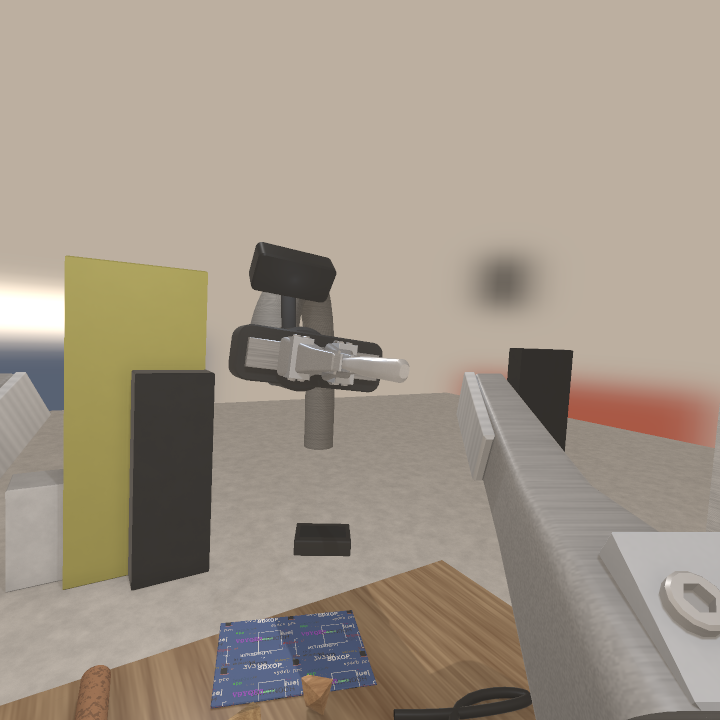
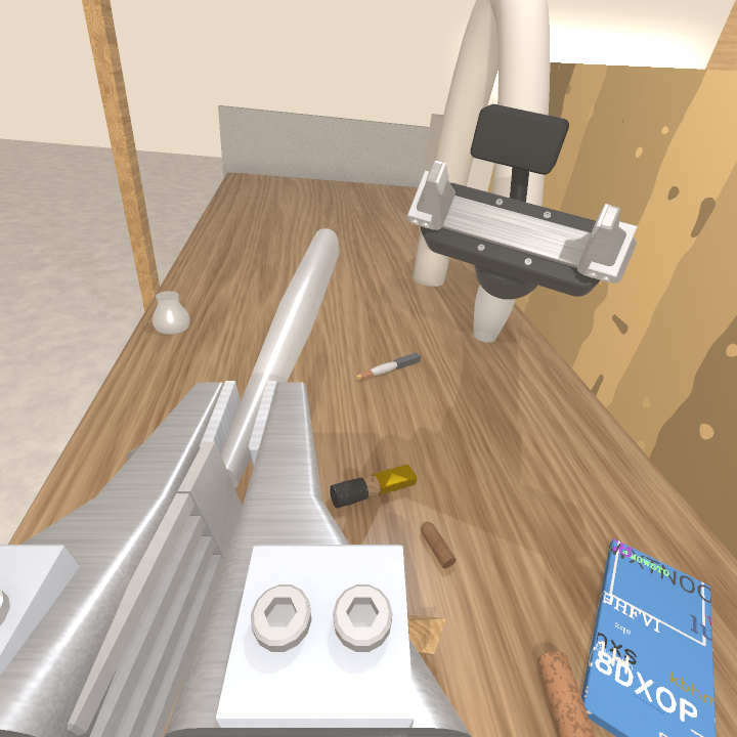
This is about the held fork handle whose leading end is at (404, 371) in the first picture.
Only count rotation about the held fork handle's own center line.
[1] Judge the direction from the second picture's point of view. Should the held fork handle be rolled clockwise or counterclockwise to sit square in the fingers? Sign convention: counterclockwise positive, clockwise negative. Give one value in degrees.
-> -5

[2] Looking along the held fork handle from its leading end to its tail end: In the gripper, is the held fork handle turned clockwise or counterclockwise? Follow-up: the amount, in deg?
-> Clockwise, 5 degrees

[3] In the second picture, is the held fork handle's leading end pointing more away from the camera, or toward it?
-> Away

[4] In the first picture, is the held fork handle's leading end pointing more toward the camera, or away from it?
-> Toward
